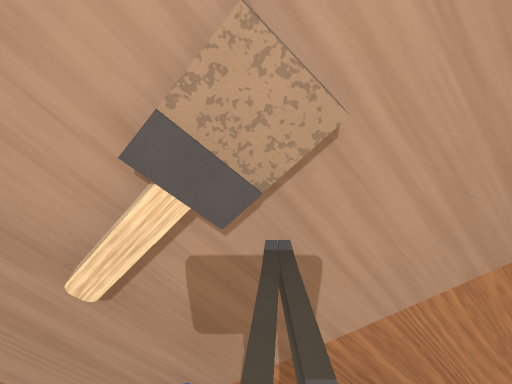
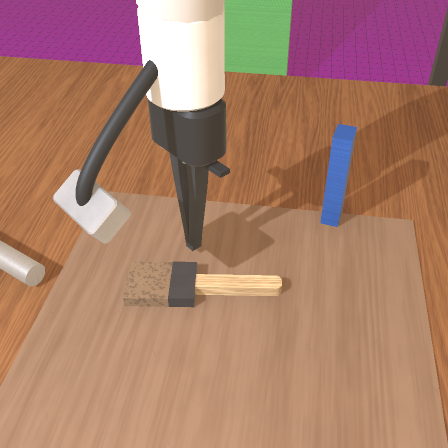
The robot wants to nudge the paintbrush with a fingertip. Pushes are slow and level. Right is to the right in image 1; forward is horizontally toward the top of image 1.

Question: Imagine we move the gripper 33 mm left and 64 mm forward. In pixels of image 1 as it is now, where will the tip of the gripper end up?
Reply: (194, 121)

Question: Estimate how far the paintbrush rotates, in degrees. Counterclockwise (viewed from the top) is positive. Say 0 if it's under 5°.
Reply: 29
